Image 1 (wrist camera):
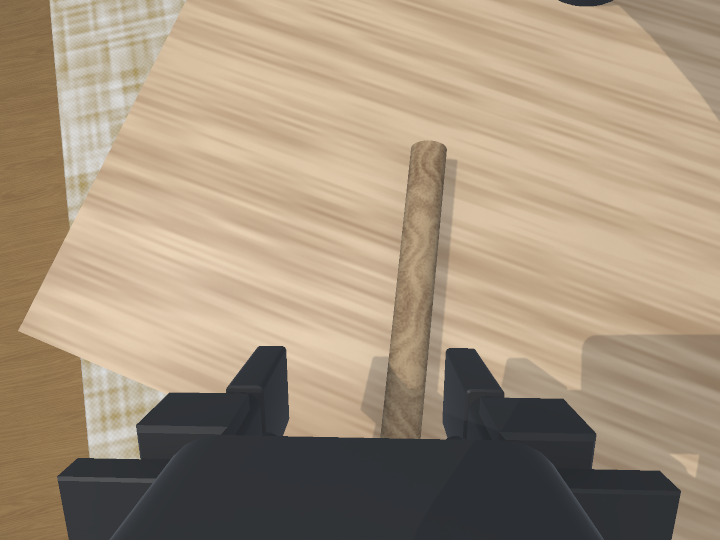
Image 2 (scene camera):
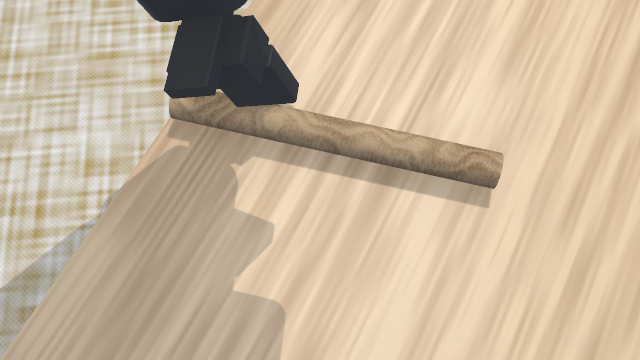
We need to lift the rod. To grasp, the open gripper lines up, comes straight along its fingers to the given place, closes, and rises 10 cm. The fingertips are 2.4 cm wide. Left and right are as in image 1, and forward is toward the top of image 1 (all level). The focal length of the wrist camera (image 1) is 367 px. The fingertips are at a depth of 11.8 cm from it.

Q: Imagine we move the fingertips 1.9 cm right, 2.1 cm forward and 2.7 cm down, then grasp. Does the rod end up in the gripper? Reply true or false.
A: false

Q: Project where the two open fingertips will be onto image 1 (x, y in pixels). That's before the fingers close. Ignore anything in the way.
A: [350, 319] and [475, 320]

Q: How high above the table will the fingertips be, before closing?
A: 2.8 cm
